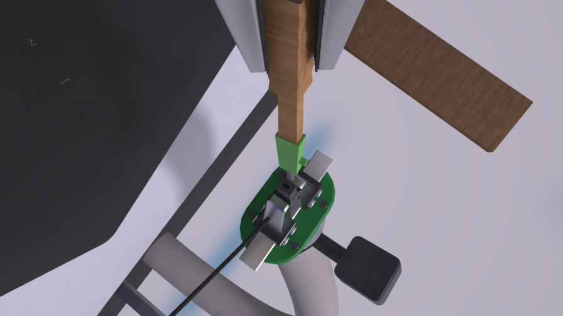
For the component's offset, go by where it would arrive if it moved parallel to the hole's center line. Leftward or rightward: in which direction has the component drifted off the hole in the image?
Rightward

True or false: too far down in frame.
False

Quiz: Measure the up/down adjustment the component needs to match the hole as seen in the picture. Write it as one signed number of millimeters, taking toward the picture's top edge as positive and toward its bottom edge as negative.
-2.6 mm

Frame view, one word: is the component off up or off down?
up

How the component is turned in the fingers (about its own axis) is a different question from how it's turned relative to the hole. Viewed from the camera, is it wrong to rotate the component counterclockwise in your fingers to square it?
No

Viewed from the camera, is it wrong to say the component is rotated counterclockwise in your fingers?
Yes

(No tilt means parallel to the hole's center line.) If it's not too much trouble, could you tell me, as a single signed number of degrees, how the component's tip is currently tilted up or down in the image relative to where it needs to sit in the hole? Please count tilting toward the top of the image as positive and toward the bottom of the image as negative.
-15°
